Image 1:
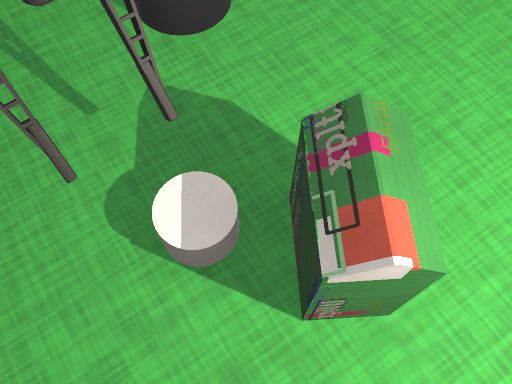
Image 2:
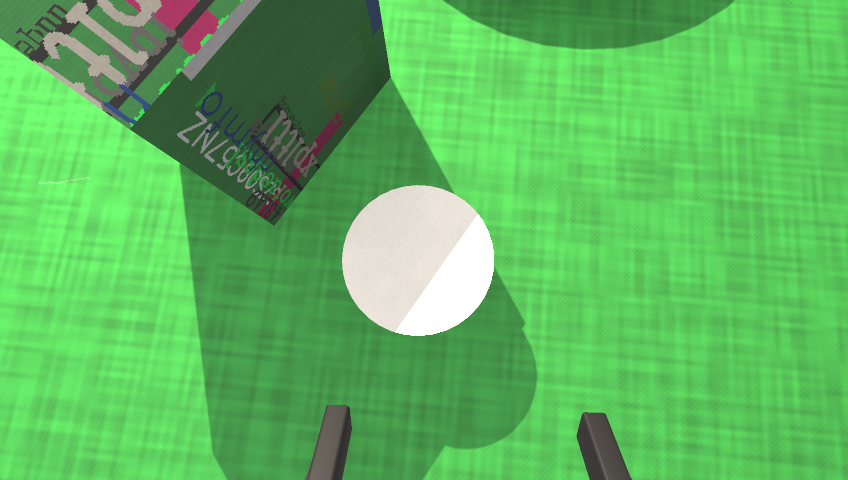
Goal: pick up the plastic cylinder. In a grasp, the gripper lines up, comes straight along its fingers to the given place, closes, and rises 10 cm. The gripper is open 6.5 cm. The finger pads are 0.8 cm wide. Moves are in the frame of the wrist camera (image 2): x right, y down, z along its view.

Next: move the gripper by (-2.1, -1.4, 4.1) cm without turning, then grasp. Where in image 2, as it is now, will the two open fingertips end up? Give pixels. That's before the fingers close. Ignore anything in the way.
(311, 337) and (484, 341)

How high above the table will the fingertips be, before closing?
2.4 cm

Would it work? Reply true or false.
false

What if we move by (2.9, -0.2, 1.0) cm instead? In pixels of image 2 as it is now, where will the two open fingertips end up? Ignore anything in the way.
(450, 398) and (663, 404)

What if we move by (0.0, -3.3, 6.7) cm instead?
(375, 281) and (526, 284)
